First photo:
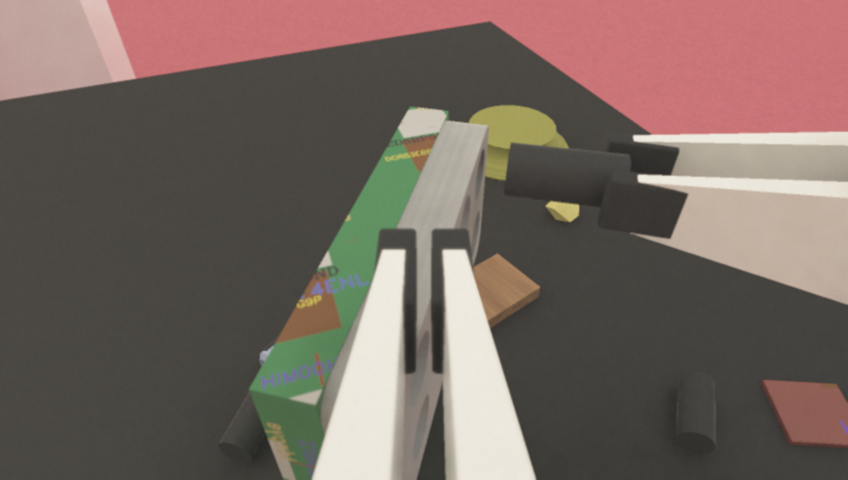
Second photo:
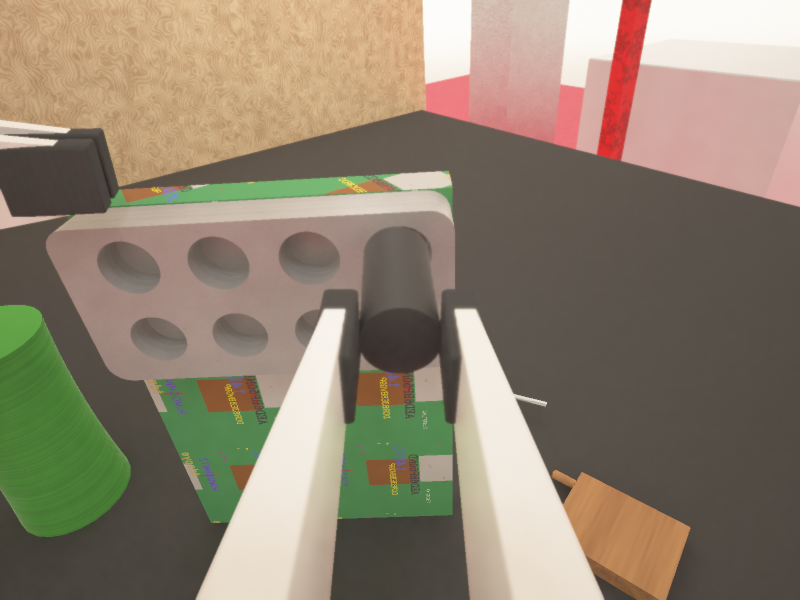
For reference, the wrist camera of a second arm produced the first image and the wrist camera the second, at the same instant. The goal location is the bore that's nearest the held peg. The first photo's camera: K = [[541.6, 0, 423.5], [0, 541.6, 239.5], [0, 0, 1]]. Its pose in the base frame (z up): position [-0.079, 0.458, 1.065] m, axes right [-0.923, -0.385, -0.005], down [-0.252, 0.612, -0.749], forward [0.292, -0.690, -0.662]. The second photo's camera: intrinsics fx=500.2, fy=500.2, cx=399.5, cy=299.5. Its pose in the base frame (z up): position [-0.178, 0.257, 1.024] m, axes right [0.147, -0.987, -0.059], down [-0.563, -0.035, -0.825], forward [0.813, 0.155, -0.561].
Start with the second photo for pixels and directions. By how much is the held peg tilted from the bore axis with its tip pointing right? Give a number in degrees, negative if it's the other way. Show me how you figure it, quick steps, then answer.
Tip at (395, 256)
30 mm back along its center line: (398, 310)
If it were straight, that would be at (394, 310)
The difference has a component of 3.9 px right
At about 3.72 px/mm, that's 3.9 / 3.72 = 1.0 mm
Its back end leans asin(1.0 / 30) = 2° that way, so its tip points left
Final answer: -2
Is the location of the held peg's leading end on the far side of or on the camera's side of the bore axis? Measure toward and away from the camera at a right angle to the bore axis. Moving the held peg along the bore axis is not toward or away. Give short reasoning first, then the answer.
The second photo: tip at (395, 256), bore at (401, 254)
The first photo: tip at (507, 169), bore at (479, 175)
Let g be the gap along the axis, d the offset away from the second photo's camera, and s the offset to the right in the second photo
s ≈ -1.8 mm
In the second photo it looks 0.4 mm out along the axis: 0.49 g + 0.87 d + 0.01 s = 0.4
In the first photo it looks 10.2 mm out along the axis: 0.99 g + 0.05 d + 0.09 s = 10.2
Solving: g = 10.7 mm, d = -5.6 mm
Final answer: Camera's side
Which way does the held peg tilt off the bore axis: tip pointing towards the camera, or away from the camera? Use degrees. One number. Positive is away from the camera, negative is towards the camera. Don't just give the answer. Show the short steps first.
Tip at (395, 256)
30 mm back along its center line: (398, 310)
If it were straight, that would be at (394, 310)
The difference has a component of 0.3 px towards the camera
At about 3.03 px/mm, that's 0.3 / 3.03 = 0.1 mm
Its back end leans asin(0.1 / 30) = 0° that way
Final answer: 0
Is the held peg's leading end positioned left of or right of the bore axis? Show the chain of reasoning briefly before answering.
Tip at (395, 256), bore at (401, 254)
Gap along the axis ≈ 10.7 mm
Pushed straight in, it lands at (396, 240)
Its miss has a component of 5.4 px left
Scale that way ≈ 2.95 px/mm
Offset = 5.4 / 2.95 = 1.8 mm
Final answer: Left
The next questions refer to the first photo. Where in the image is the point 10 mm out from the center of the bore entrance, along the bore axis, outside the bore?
(504, 178)
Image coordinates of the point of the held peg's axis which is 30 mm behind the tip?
(586, 178)
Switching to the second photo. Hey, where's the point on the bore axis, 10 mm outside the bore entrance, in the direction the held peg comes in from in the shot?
(401, 269)
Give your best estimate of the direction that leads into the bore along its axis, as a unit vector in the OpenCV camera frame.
[0.00, -0.56, 0.83]
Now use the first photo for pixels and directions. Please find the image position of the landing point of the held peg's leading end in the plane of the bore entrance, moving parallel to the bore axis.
(480, 165)
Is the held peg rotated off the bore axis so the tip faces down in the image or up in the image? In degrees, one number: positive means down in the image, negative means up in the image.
1
